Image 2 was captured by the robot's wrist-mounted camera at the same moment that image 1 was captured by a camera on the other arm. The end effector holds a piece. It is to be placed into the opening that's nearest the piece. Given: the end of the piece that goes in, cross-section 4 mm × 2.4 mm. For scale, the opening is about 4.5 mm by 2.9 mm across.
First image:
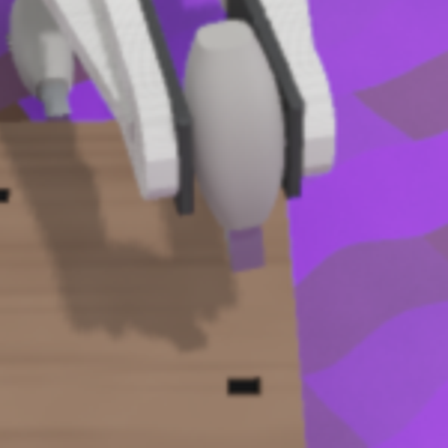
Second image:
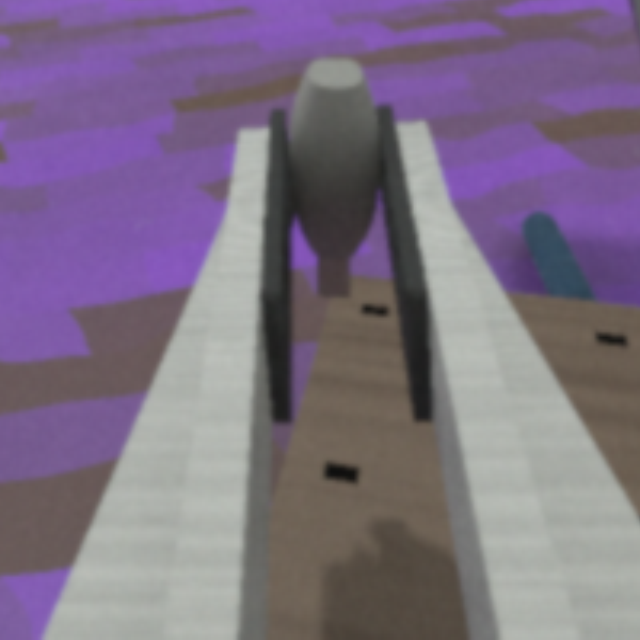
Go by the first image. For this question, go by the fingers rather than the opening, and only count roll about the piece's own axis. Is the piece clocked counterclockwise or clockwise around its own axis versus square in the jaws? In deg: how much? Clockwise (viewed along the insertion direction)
Can't tell exactly from this view: somewhere between 12.0° clockwise and 16.0° counterclockwise. A closer look or another angle would help.
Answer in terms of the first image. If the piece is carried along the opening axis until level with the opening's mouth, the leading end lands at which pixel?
[244, 386]
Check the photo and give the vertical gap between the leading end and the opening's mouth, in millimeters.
25.4
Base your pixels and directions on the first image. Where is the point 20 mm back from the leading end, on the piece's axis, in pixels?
[233, 125]
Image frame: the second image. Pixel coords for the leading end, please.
[333, 289]
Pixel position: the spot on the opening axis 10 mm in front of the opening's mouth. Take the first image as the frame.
[244, 341]
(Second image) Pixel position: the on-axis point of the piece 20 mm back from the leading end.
[334, 158]
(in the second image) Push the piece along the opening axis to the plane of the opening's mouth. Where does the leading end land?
[340, 472]
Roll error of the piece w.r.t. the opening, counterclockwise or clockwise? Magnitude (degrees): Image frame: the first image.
Hard to tell from this view: somewhere between 4.0° counterclockwise and 32.0° counterclockwise. A closer look or another angle would help.
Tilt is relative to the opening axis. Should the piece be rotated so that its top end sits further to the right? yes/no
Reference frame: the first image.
yes
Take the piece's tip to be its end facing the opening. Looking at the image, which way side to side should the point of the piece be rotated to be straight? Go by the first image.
Left
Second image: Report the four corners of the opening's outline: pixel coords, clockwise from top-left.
[325, 461], [360, 467], [357, 484], [321, 478]
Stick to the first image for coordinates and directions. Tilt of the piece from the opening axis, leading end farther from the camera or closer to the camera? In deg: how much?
11.8° closer
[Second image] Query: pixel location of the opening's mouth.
[341, 472]
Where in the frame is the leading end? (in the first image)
[246, 264]
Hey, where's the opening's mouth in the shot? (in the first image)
[243, 386]
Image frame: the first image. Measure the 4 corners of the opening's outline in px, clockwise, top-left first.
[226, 377], [260, 376], [261, 395], [226, 396]
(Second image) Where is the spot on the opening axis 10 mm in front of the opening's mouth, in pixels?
[338, 402]
